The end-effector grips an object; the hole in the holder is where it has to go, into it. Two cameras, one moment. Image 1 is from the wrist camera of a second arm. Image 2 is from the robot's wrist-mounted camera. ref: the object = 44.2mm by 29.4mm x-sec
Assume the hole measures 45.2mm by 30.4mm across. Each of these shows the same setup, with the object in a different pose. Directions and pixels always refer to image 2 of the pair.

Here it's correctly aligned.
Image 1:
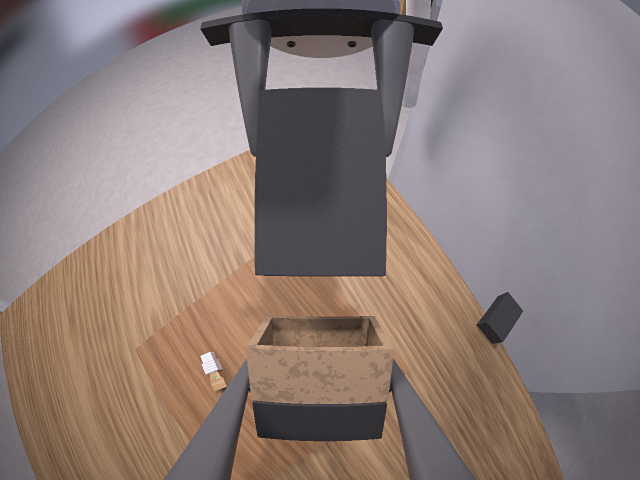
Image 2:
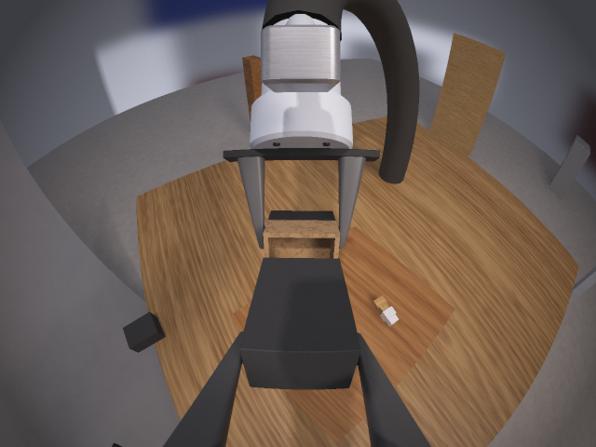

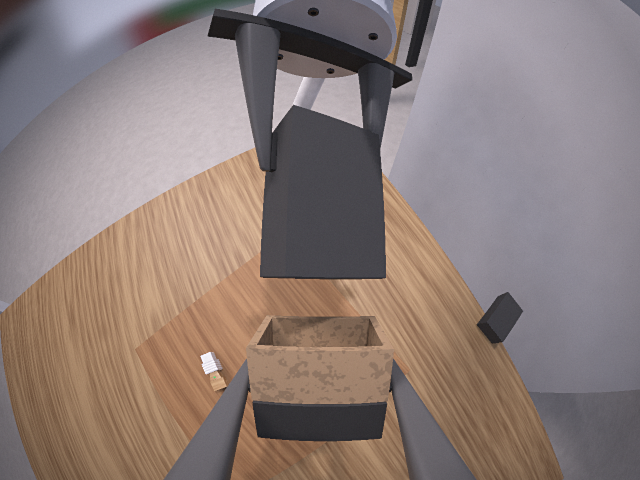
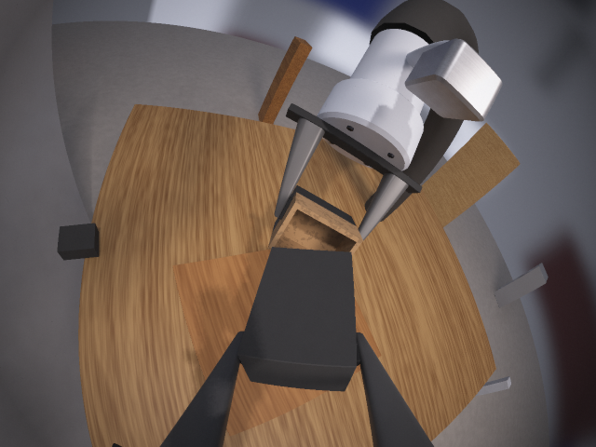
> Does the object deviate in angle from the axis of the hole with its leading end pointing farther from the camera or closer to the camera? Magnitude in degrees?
closer, 9 degrees
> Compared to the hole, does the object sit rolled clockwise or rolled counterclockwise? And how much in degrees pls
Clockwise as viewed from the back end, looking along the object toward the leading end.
counterclockwise, 30 degrees
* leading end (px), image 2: (310,268)
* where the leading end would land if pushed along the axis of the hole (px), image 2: (310,251)
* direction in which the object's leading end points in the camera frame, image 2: [0.12, -0.54, 0.84]

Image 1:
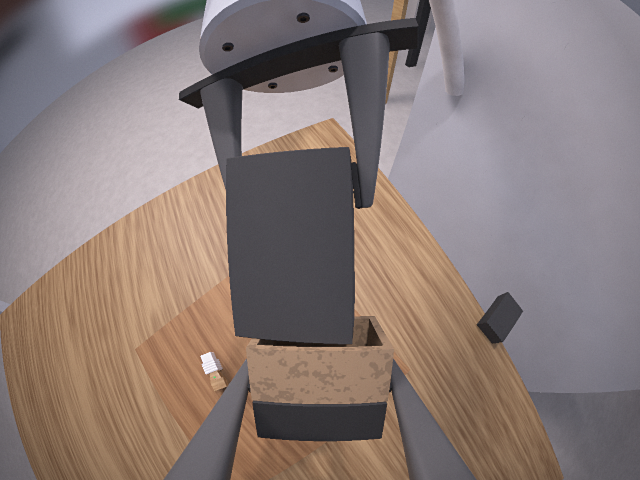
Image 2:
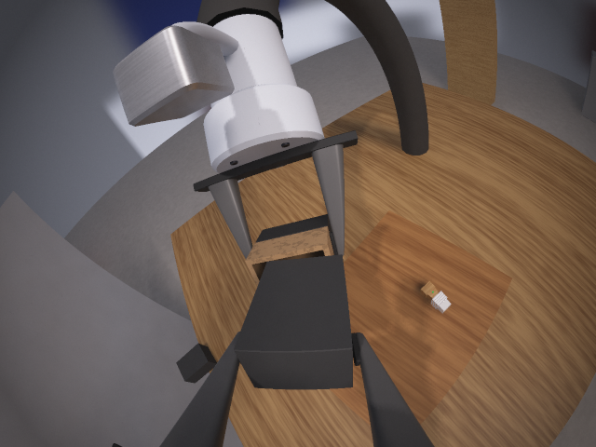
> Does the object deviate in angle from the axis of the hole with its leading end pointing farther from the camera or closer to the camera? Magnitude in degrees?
farther, 2 degrees
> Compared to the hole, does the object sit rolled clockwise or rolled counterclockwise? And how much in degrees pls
clockwise, 8 degrees
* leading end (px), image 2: (307,278)
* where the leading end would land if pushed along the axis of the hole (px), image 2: (307,277)
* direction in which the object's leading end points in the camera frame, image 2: [0.09, -0.39, 0.92]

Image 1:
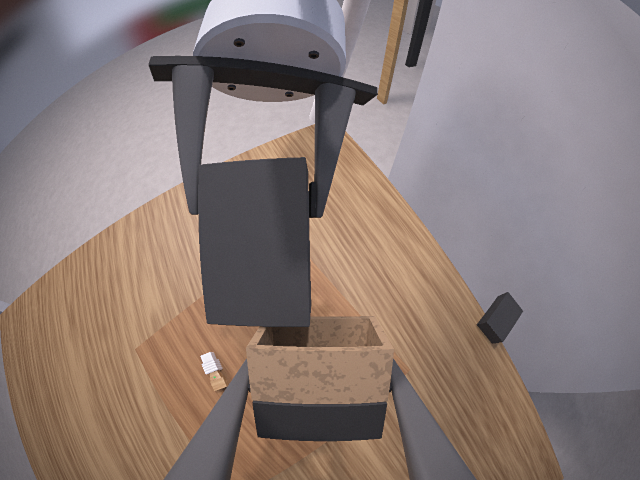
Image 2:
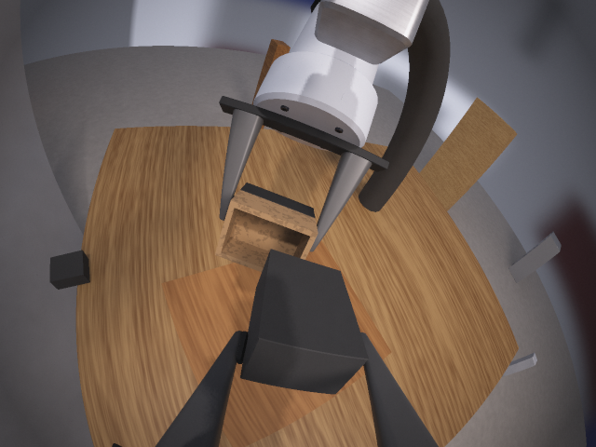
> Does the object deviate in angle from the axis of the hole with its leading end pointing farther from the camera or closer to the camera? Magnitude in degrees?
farther, 1 degree
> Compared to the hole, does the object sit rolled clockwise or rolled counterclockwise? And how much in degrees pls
counterclockwise, 1 degree
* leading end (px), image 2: (297,279)
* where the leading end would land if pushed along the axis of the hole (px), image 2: (297,278)
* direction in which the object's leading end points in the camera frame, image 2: [-0.03, -0.37, 0.93]

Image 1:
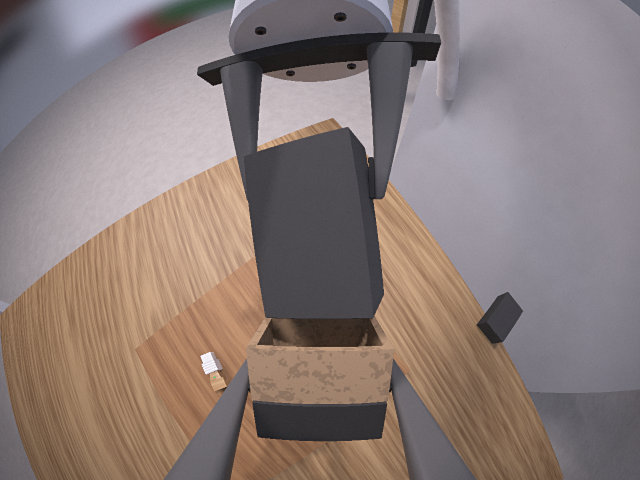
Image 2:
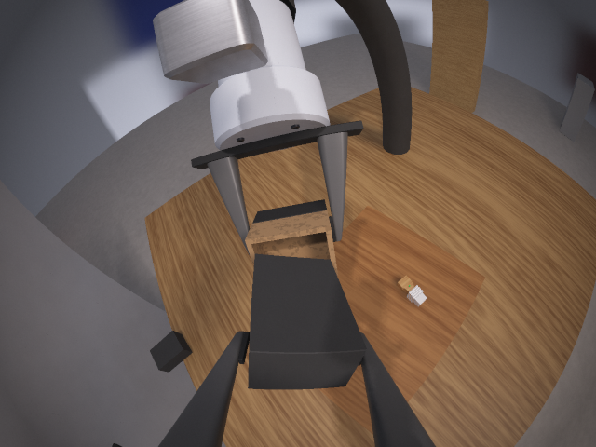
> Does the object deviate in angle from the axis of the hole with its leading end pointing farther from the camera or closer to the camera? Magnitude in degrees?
farther, 2 degrees
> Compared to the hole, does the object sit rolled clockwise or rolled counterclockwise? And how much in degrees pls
clockwise, 20 degrees
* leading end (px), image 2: (289,277)
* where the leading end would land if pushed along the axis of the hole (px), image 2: (290,269)
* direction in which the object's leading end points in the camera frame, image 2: [-0.11, -0.41, 0.91]
